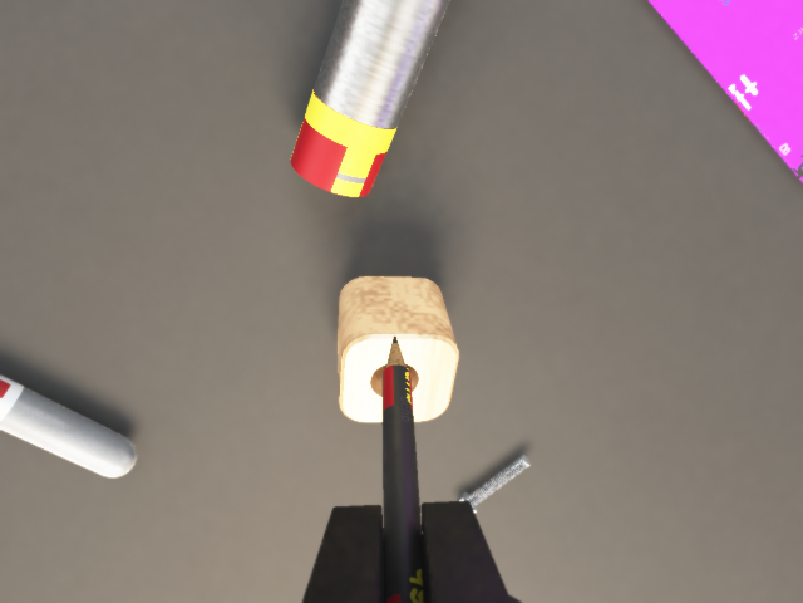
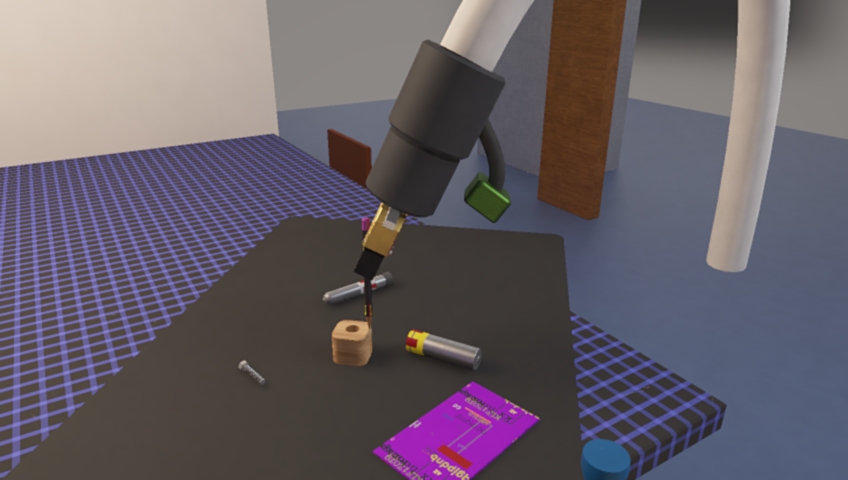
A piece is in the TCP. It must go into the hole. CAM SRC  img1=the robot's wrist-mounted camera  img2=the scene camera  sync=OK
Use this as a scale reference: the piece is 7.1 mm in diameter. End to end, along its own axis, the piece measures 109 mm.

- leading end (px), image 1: (394, 337)
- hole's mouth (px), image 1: (394, 381)
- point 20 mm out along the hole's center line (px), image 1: (402, 435)
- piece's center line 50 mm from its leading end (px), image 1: (401, 501)
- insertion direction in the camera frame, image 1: [-0.11, -0.58, 0.81]
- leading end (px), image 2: (369, 329)
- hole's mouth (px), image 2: (352, 328)
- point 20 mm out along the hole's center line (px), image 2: (351, 310)
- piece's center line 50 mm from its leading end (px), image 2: (367, 280)
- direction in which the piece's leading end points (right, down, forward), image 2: [0.00, 0.95, 0.33]
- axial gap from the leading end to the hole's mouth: 0.2 mm
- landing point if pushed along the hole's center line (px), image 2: (369, 329)
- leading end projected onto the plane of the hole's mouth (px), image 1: (394, 336)
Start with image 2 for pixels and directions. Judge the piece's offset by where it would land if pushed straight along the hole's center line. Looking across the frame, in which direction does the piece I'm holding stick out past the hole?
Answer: To the right.
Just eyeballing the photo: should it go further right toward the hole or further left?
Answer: It should go further left.
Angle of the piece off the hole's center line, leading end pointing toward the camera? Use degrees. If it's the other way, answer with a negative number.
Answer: 4
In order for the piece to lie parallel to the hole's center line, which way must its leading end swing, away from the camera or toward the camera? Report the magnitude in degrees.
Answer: away, 4°
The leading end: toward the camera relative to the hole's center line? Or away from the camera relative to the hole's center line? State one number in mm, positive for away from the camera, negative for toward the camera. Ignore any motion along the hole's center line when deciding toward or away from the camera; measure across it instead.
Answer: -3.3
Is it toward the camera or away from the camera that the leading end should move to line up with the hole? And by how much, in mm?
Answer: away, 3.3 mm
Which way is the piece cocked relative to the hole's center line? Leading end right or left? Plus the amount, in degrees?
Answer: 0°
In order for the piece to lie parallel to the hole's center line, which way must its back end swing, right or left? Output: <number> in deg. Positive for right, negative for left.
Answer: 0
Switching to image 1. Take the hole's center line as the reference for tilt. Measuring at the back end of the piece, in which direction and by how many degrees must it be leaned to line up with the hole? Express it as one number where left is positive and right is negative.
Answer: -4°
